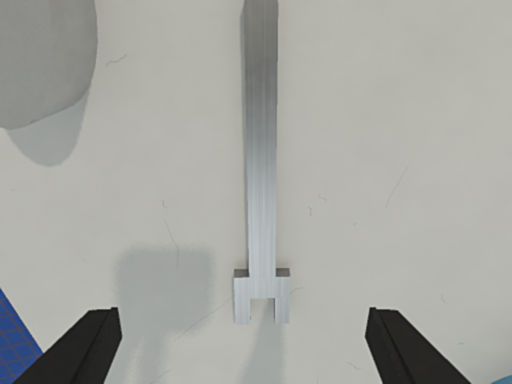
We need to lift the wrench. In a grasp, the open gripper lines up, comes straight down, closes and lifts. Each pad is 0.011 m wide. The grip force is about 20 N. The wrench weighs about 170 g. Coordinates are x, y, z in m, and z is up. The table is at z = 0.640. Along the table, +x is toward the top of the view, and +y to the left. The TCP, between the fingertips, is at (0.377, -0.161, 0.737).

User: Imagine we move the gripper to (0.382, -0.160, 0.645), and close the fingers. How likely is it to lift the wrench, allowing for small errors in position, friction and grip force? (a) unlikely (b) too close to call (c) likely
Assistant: c

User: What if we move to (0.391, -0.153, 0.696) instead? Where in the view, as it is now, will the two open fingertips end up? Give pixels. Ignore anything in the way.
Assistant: (130, 208) and (316, 209)

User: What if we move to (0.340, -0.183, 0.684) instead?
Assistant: (221, 301) and (371, 301)
